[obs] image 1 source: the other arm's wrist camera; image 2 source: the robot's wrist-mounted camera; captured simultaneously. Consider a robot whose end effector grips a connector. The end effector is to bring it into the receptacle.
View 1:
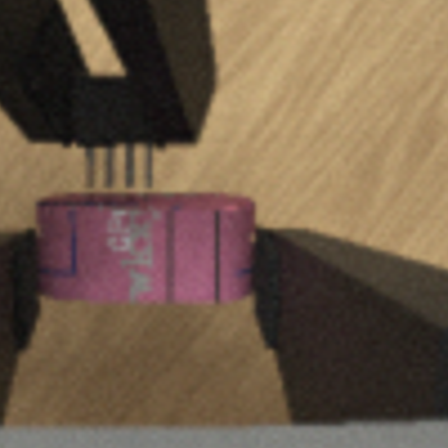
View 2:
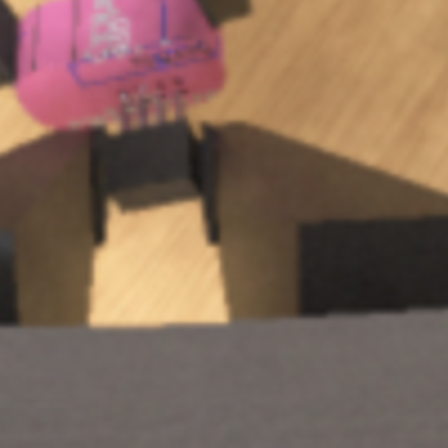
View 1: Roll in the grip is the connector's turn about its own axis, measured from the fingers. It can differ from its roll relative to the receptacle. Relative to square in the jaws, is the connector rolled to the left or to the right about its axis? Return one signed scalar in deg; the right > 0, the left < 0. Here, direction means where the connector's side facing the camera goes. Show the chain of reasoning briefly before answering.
Across its tip, its midline runs from (88, 186) to (151, 186)
Square in the fingers, that would run from (91, 184) to (149, 187)
So it's rolled about 18° to the right
Final answer: 18

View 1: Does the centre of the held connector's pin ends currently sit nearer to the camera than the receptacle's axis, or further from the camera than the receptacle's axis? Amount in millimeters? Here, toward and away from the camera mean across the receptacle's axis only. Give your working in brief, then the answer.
View 1: tip at (120, 186), receptacle at (119, 197)
View 2: tip at (152, 102), receptacle at (153, 93)
Let g be the gap along the axis, d the offset away from view 1's camera, and s the offset to the right in view 1
s ≈ 0.2 mm
In view 1 it looks 2.0 mm out along the axis: 0.99 g + 0.15 d = 2.0
In view 2 it looks 1.6 mm out along the axis: 0.8 g + 0.55 d + 0.24 s = 1.6
Solving: g = 2.0 mm, d = -0.1 mm
Final answer: Nearer, 0.1 mm

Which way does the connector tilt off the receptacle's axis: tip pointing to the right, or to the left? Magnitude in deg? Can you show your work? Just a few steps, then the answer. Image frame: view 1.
Tip at (120, 186)
20 mm back along its center line: (118, 75)
If it were straight, that would be at (118, 75)
The difference has a component of 0.1 px to the left
At about 5.6 px/mm, that's 0.1 / 5.6 = 0.0 mm
Its back end leans asin(0.0 / 20) = 0° that way
Final answer: 0°

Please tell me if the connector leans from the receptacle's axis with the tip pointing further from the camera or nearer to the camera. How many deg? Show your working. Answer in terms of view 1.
If it were straight, the connector would be seen about 82° from end-on
It's seen about 82° from end-on
Its back end leans 82 - 82 = 0°
Final answer: 0°

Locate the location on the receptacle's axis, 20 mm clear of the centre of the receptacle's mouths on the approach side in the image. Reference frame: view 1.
(118, 87)

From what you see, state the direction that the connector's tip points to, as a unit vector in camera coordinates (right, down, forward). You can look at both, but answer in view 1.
[0.01, 0.98, 0.22]

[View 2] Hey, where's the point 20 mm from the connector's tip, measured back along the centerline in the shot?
(154, 195)

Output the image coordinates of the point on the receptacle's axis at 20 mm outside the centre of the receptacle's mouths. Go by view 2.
(155, 185)

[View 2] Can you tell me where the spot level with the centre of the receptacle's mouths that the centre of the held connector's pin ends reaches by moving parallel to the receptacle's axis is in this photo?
(152, 93)

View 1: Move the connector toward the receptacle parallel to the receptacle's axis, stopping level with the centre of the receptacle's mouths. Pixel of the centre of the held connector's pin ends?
(120, 197)
